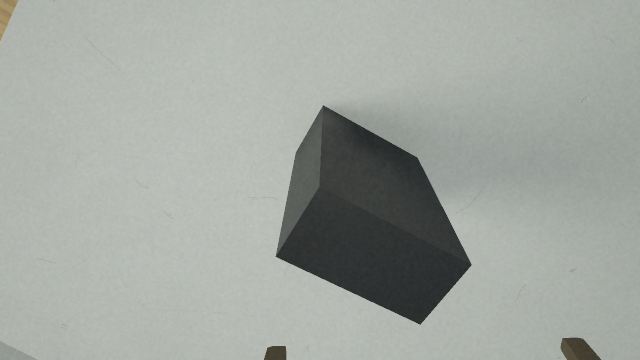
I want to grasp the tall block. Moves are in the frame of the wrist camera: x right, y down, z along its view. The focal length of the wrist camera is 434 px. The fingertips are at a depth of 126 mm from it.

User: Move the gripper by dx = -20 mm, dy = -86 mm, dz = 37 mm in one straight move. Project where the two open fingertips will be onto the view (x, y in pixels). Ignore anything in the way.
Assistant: [240, 85] and [451, 74]

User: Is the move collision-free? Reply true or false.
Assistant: true
